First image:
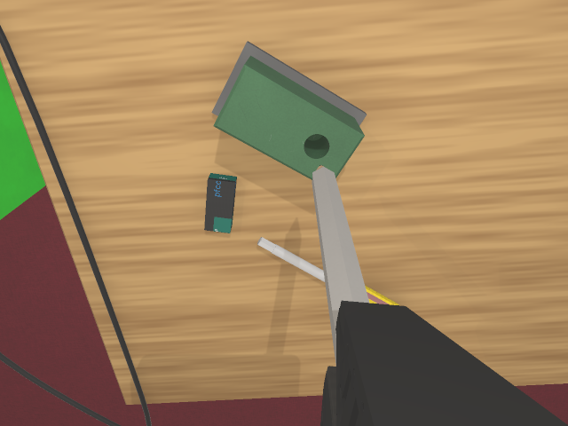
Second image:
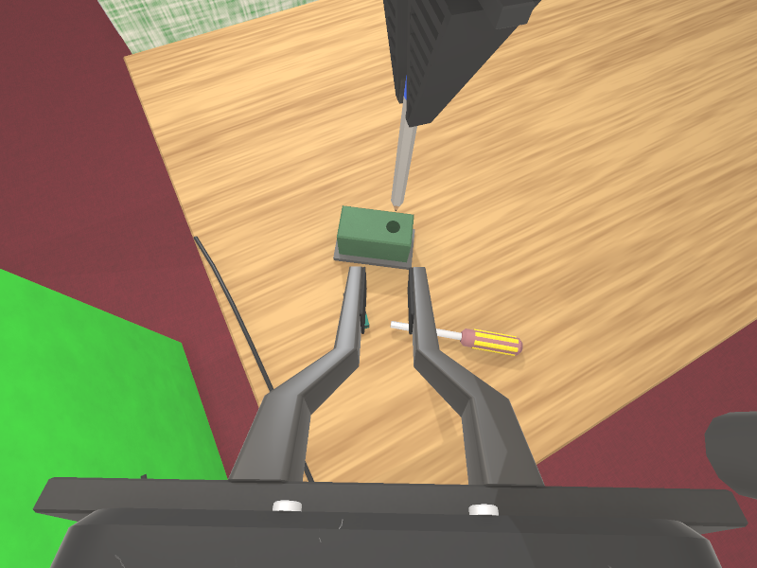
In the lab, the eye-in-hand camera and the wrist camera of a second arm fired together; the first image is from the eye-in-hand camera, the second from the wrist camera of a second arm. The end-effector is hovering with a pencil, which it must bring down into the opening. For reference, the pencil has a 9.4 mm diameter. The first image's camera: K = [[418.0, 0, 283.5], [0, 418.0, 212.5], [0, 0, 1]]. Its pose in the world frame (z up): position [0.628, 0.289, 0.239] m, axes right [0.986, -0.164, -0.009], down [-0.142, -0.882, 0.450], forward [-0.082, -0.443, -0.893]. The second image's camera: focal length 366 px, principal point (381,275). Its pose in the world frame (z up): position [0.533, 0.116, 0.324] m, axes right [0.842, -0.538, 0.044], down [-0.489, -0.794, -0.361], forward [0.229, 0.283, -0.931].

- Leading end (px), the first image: (320,166)
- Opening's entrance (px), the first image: (316,146)
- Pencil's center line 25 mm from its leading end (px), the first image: (325,191)
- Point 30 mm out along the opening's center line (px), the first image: (321,170)
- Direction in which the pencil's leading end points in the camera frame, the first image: [0.01, -0.45, 0.89]
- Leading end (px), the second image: (395,210)
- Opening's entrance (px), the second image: (393,226)
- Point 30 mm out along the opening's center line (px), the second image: (396,207)
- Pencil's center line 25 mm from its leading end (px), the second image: (398,192)
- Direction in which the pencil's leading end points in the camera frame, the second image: [-0.04, 0.36, 0.93]
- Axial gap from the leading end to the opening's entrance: 25.4 mm
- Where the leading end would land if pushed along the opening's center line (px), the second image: (393,226)
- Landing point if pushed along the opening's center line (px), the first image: (316,146)
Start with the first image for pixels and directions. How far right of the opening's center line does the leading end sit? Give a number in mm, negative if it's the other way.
+0.1
